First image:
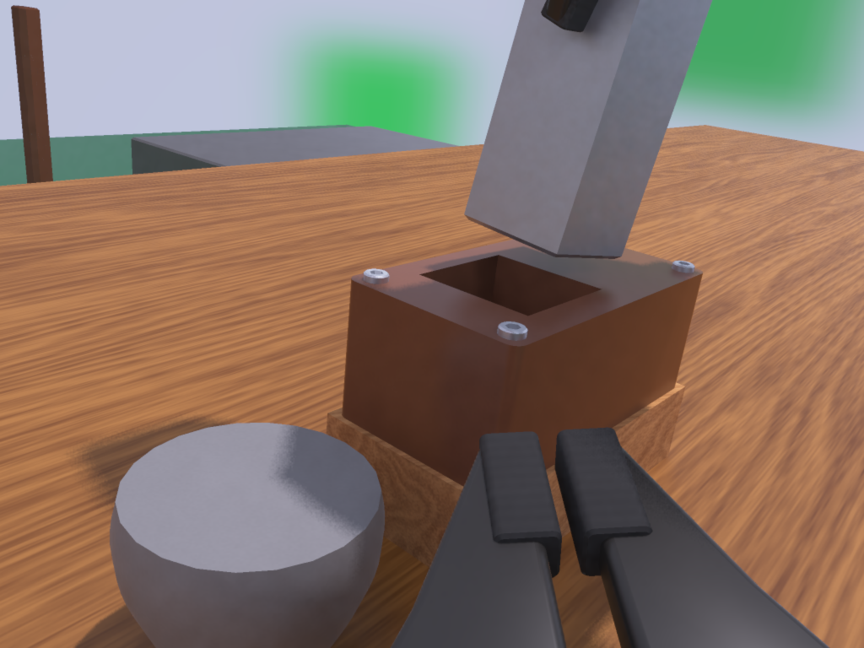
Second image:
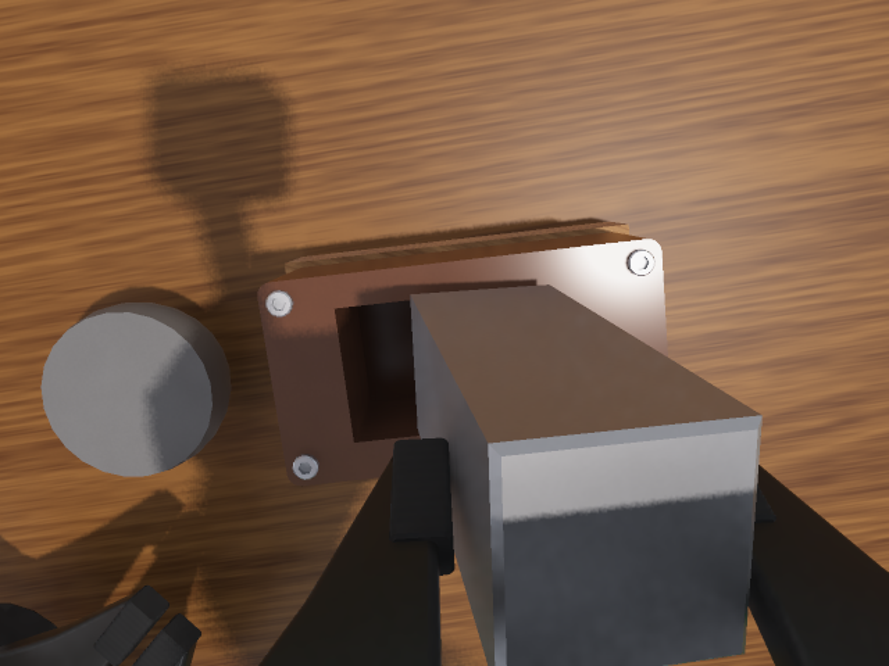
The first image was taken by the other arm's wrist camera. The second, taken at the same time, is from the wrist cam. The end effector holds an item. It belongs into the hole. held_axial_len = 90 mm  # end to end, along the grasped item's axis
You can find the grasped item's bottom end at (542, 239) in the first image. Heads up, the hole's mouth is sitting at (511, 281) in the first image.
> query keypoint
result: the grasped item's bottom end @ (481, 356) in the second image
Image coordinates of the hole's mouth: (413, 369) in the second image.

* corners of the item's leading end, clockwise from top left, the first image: (468, 219), (532, 225), (614, 259), (554, 257)
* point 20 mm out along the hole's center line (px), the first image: (522, 209)
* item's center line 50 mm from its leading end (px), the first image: (599, 60)
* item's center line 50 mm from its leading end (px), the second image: (538, 434)
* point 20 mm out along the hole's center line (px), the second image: (408, 390)
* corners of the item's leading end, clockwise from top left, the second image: (414, 298), (543, 288), (544, 409), (421, 421)
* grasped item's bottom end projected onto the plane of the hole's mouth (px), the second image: (480, 348)
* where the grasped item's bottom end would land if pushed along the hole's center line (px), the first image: (537, 268)

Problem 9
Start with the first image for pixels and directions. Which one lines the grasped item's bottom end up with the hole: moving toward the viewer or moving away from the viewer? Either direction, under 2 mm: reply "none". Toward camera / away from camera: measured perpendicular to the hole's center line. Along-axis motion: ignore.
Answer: toward

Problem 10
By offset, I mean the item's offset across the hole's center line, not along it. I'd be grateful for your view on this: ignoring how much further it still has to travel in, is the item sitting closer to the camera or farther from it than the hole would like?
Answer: farther

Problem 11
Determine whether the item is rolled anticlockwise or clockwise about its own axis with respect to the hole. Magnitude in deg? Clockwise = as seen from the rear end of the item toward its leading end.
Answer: clockwise, 4 degrees

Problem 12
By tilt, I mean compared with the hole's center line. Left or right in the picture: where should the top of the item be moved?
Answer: Left

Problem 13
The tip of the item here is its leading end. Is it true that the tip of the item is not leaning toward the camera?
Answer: No

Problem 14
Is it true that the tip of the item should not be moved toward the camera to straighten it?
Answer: Yes

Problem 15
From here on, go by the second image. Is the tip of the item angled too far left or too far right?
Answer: Too far left

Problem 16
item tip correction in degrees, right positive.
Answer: 9
